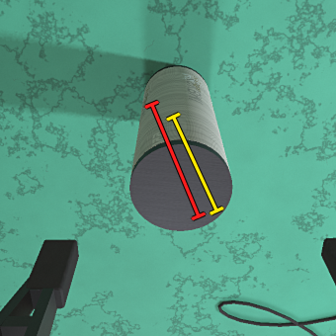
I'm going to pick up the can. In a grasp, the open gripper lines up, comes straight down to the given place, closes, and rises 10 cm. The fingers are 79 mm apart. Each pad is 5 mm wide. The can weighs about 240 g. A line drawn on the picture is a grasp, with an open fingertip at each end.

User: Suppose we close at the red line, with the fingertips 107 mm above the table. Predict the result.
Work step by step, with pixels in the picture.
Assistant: Open fingertips: (151, 104) and (198, 216)
Way in: clear.
The fingers overlap it by 27 mm from their tips.
Width at the pads: 52 mm
Once gripped, the pads press on it head-on.
Weight: about 240 g
Center of mass: (178, 132), 2 mm horizontally from the middle of where it's gripped
The pads can hold that.
Answer: It's held firmly, and lifts cleanly.
